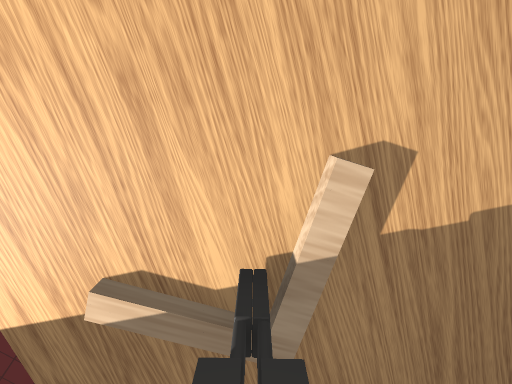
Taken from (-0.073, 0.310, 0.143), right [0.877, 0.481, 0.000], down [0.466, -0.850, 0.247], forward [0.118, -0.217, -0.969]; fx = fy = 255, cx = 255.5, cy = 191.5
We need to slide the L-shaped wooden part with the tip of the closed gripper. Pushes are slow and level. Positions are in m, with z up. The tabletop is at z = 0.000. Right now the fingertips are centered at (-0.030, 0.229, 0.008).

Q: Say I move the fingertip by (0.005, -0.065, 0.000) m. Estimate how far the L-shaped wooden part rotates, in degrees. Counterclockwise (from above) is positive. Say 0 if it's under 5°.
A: 0
